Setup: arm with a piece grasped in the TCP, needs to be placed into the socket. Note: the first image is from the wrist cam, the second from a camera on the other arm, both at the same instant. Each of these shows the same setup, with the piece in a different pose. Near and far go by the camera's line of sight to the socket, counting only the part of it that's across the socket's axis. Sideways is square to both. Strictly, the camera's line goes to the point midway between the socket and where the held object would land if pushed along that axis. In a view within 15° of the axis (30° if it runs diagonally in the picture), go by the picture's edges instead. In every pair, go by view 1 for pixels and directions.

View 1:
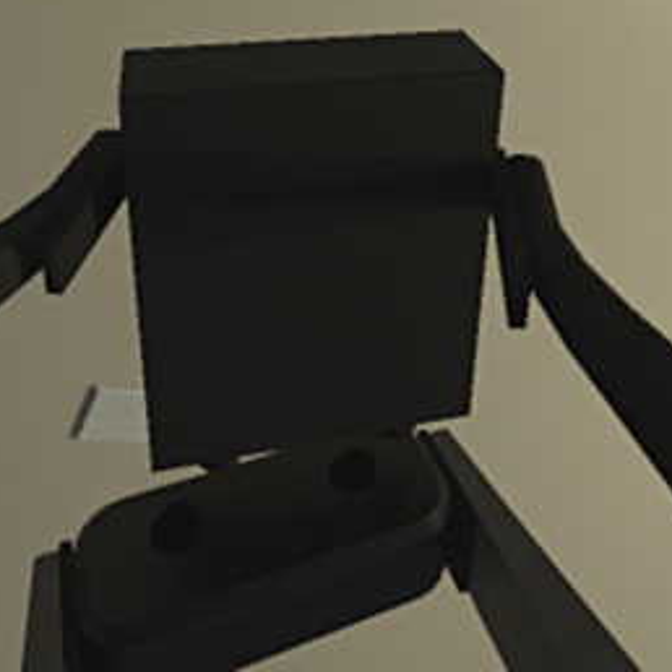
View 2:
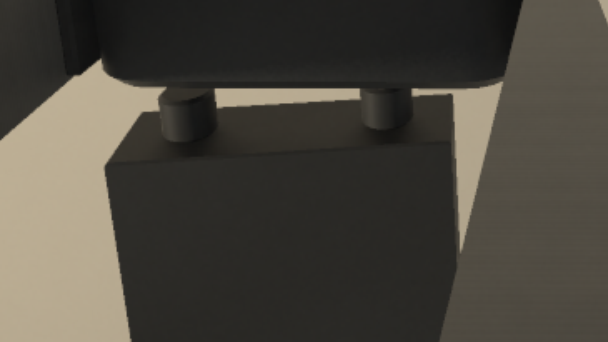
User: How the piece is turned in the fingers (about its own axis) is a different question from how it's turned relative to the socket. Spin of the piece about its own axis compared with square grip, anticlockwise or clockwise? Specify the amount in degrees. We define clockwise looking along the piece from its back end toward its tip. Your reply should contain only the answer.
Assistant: 18 deg anticlockwise

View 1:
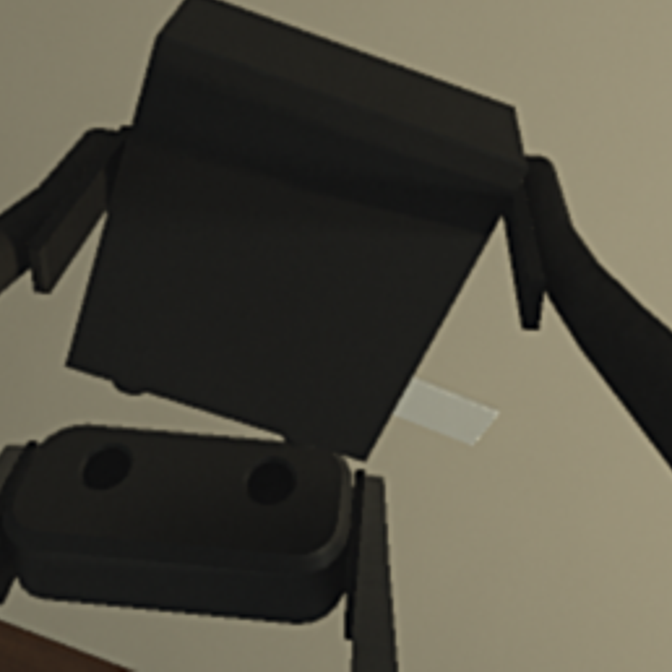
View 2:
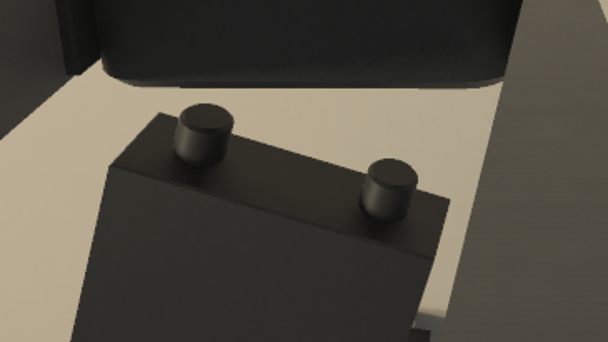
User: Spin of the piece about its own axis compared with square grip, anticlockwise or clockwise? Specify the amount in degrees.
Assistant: 0 deg

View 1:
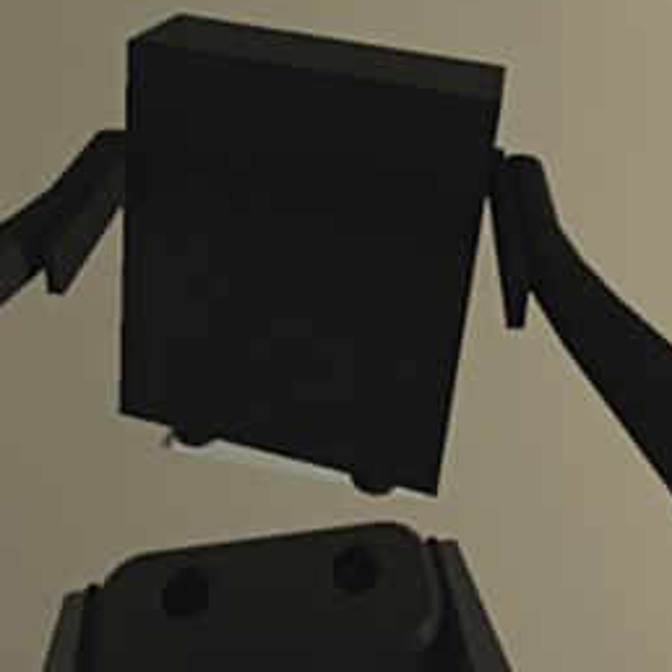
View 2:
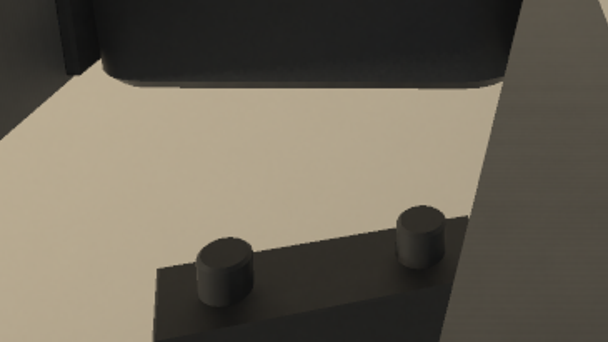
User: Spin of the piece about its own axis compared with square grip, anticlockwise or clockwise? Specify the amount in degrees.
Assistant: 8 deg clockwise

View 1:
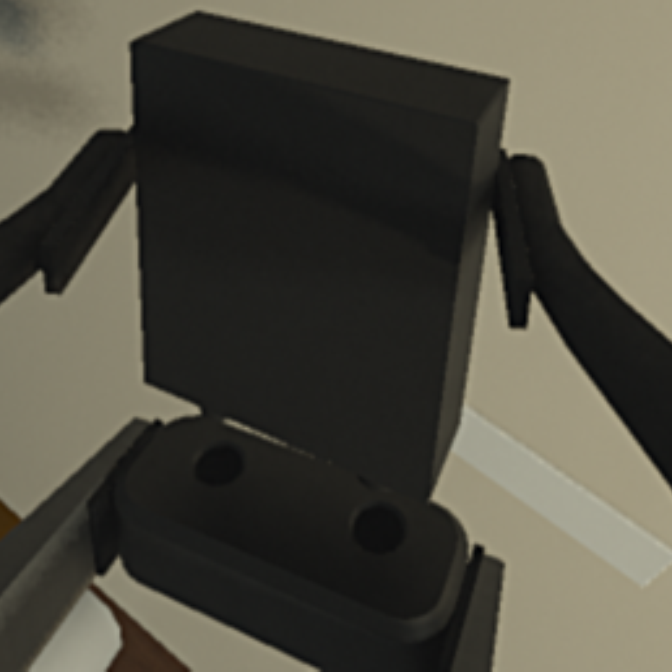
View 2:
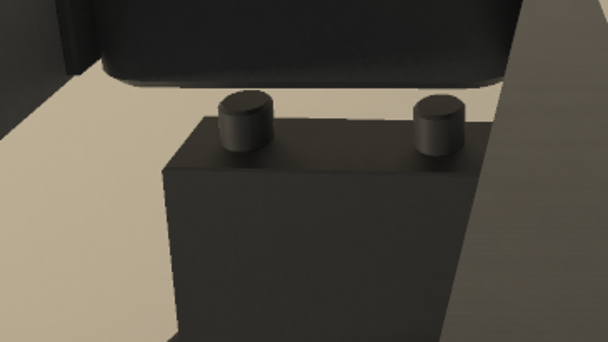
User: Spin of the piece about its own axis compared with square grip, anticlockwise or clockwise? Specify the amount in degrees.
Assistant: 19 deg clockwise

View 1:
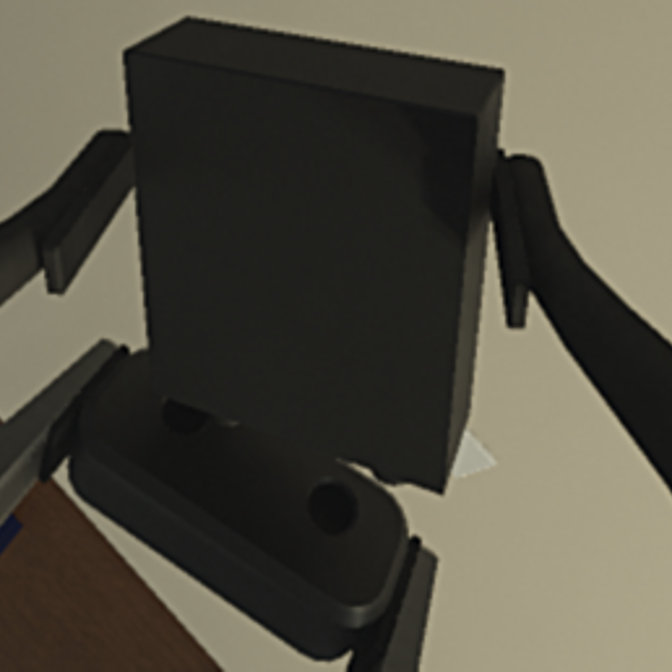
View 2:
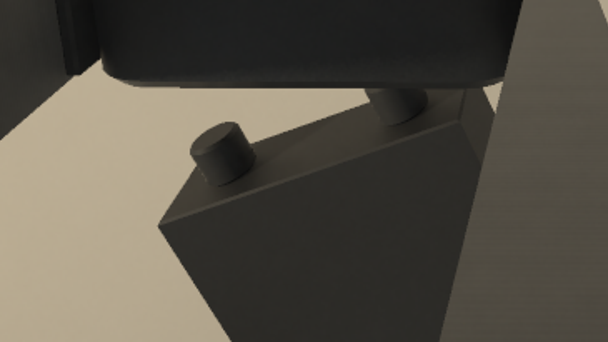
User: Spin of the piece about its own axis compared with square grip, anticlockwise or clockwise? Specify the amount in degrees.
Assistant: 17 deg clockwise
